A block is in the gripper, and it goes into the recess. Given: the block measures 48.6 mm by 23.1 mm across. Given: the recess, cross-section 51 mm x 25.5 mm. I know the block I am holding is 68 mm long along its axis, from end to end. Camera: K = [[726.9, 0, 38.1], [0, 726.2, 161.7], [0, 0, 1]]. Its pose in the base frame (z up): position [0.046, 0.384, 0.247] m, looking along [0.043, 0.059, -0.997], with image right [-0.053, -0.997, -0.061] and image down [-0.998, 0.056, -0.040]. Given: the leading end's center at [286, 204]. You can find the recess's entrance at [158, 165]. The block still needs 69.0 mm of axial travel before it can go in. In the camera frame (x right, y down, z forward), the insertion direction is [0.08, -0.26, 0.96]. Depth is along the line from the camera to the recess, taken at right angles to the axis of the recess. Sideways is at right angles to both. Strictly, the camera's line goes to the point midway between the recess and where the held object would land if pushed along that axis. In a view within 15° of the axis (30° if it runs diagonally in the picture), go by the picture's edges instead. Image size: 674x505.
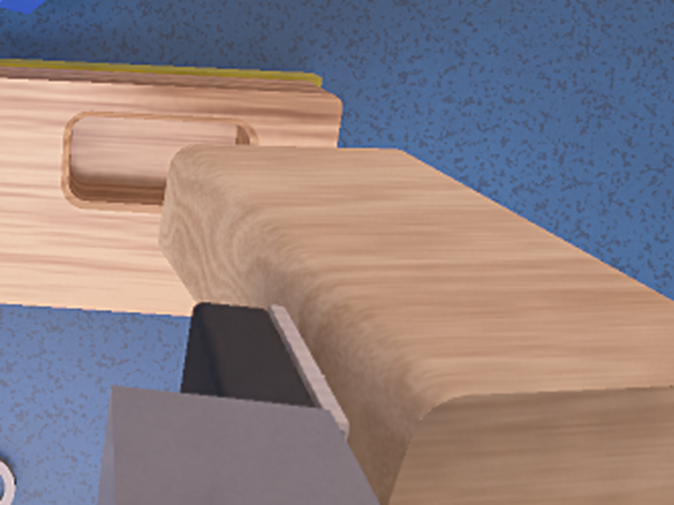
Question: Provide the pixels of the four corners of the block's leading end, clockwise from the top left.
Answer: [172, 143], [416, 149], [385, 257], [154, 258]

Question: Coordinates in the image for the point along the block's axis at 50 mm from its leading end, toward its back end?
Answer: [475, 368]

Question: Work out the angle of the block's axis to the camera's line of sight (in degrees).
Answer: 37°

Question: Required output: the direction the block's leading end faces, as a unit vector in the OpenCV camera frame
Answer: [-0.16, -0.36, 0.92]

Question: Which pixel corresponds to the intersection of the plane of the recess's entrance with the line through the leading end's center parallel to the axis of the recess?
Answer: [223, 125]

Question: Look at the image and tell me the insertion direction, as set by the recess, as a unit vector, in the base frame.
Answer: [0.30, -0.03, -0.95]

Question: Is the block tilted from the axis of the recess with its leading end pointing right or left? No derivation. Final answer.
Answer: left

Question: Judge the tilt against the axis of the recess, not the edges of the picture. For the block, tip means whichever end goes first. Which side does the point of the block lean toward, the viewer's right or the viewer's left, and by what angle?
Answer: The viewer's left, 9°

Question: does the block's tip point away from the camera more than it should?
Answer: no

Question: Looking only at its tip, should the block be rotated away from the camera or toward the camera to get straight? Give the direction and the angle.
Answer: Away from the camera, 12°

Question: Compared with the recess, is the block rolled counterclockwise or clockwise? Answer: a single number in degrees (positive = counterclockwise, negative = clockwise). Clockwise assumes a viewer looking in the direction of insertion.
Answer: -2

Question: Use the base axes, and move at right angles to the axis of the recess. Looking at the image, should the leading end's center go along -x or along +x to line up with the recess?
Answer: -x

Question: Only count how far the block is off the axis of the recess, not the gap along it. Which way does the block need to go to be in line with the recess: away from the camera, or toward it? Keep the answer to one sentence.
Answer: It needs to go away from the camera.

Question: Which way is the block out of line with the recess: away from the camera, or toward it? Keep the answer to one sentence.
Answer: It is out of line toward the camera.

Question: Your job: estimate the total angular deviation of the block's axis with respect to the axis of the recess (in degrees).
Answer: 15°
